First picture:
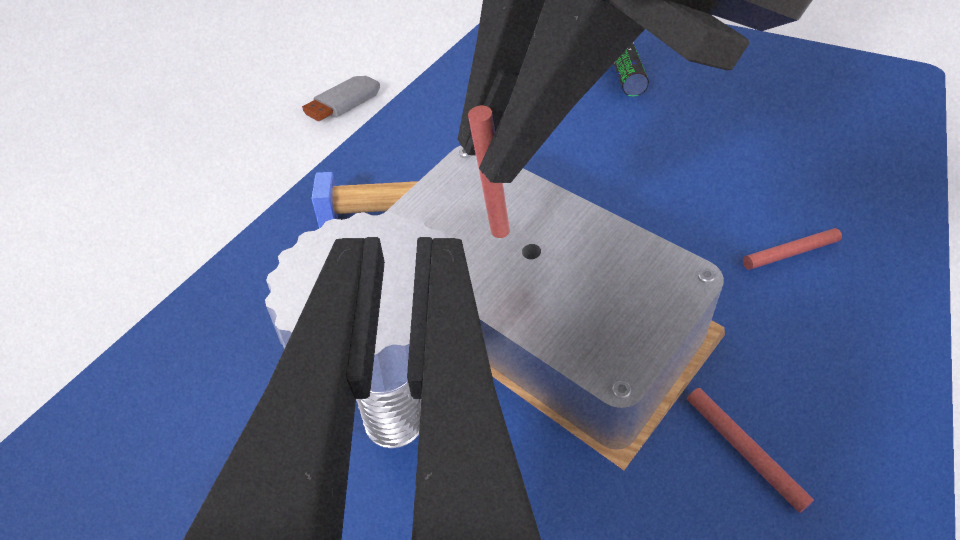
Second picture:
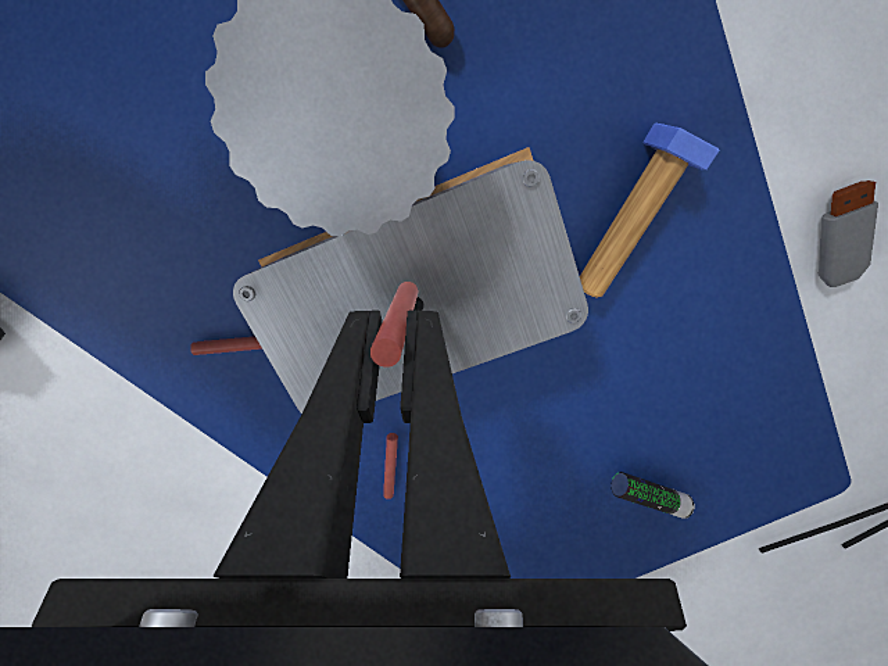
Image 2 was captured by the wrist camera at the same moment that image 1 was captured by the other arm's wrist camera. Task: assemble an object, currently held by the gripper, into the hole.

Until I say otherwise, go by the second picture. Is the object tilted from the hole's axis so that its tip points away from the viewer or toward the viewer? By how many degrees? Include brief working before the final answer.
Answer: If it were straight, the object would be seen about 16° from end-on
It's seen about 16° from end-on
Its tail end leans 16 - 16 = 0°
Answer: 0°
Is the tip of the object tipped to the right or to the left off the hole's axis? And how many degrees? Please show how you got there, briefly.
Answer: Tip at (407, 291)
30 mm back along its center line: (395, 326)
If it were straight, that would be at (394, 326)
The difference has a component of 1.0 px to the right
At about 4.64 px/mm, that's 1.0 / 4.64 = 0.2 mm
Its tail end leans asin(0.2 / 30) = 0° that way
Answer: 0°
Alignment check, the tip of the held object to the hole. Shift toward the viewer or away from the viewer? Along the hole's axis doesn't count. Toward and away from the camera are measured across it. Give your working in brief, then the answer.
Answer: The second picture: tip at (407, 291), hole at (414, 305)
The first picture: tip at (500, 230), hole at (531, 251)
Let g be the gap along the axis, d the offset away from the second picture's camera, and s the offset to the right in the second picture
s ≈ -3.2 mm
In the second picture it looks -3.2 mm out along the axis: 0.3 g + 0.95 d + 0.04 s = -3.2
In the first picture it looks 7.3 mm out along the axis: 0.6 g + 0.09 d + 0.8 s = 7.3
Solving: g = 17.8 mm, d = -8.8 mm
Answer: away
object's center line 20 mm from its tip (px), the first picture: (492, 184)
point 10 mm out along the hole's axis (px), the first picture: (529, 232)
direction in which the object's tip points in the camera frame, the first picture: [0.14, 0.57, 0.81]
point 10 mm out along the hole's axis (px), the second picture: (411, 314)
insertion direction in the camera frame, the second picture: [0.01, -0.35, 0.94]
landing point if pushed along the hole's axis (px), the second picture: (413, 277)
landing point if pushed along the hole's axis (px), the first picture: (506, 264)
